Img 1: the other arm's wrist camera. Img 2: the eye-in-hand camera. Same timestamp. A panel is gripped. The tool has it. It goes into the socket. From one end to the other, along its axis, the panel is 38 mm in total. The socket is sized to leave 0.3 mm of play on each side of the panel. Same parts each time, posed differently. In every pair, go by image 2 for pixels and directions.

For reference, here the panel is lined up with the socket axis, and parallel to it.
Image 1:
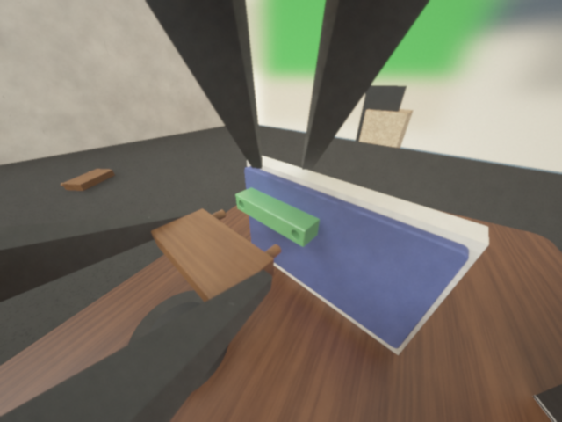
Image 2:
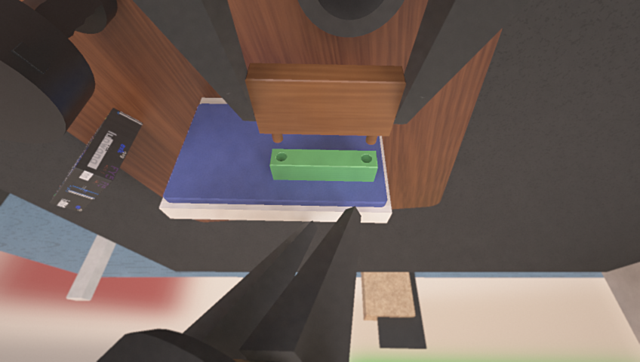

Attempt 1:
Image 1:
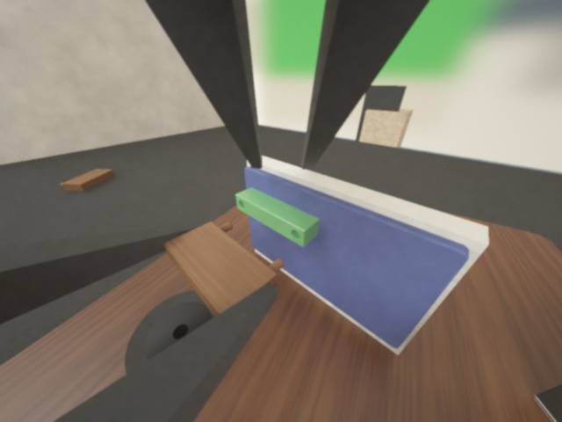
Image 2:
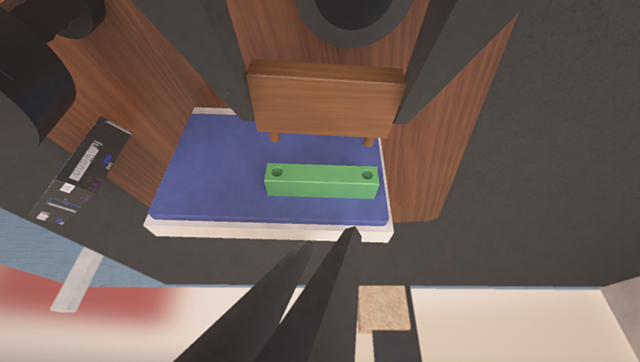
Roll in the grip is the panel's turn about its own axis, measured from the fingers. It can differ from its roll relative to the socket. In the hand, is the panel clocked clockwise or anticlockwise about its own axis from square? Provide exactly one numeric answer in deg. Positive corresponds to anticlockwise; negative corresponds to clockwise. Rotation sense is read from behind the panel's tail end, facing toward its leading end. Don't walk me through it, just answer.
0

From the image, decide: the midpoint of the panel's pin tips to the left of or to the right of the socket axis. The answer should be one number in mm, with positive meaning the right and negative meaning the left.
-0.9

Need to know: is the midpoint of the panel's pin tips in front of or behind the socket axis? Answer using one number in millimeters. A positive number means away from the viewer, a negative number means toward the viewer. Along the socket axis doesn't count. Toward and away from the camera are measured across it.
10.8

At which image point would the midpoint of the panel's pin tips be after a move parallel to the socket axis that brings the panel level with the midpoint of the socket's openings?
(321, 156)

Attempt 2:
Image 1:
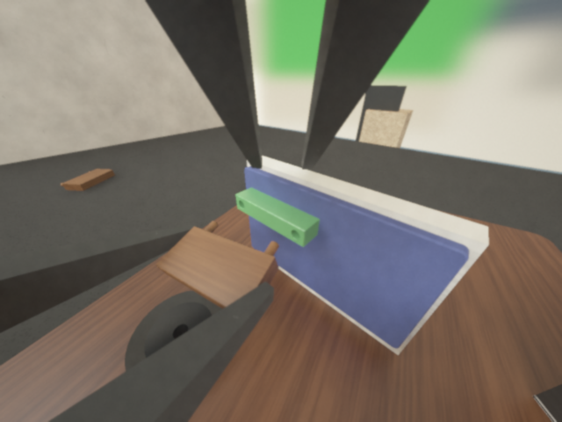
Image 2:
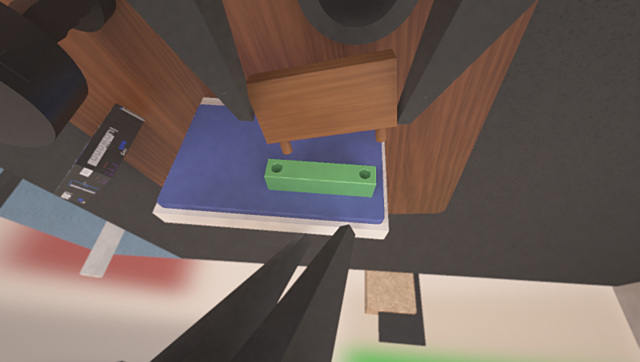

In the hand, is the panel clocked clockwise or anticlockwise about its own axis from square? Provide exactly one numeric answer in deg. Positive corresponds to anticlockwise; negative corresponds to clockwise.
-2

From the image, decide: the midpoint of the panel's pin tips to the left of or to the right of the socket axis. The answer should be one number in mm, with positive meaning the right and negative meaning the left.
5.9

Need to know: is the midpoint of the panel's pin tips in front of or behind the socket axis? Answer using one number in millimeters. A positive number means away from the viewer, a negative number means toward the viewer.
5.7

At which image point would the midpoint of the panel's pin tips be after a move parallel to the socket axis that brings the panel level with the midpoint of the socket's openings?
(332, 162)

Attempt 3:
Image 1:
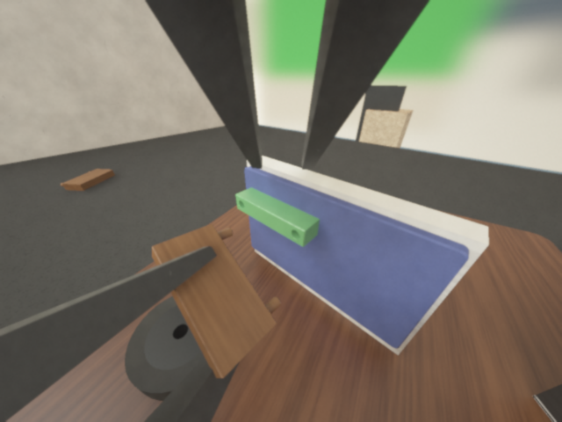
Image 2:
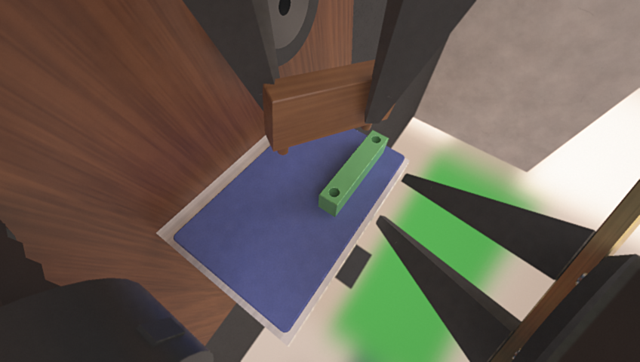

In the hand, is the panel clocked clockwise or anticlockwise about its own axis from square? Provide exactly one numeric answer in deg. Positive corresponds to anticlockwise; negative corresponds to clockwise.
26

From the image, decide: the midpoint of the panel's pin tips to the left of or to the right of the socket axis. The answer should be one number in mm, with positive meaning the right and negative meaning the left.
-17.9

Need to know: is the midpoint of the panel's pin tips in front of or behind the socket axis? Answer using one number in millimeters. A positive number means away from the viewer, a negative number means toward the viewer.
-3.4

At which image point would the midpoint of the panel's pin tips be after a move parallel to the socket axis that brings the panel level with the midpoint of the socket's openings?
(324, 163)

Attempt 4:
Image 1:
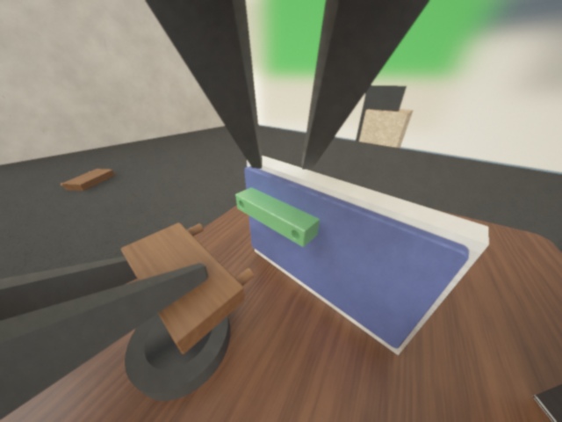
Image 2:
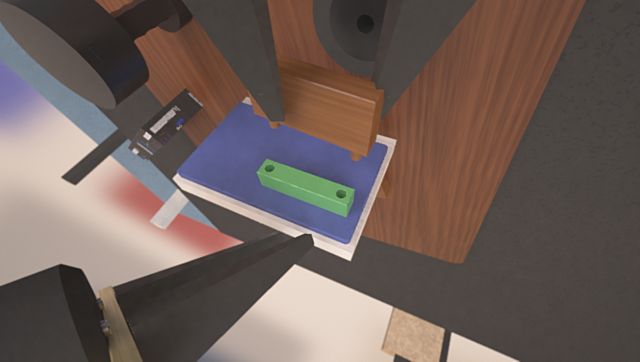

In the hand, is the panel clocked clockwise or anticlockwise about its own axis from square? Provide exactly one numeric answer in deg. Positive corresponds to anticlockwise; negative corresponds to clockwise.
-27

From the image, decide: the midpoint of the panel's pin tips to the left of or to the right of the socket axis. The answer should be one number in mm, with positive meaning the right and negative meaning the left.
7.7

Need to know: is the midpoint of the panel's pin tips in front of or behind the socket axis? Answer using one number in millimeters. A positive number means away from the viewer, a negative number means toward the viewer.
3.6

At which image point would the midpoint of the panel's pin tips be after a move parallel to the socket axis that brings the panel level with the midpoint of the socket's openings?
(316, 173)
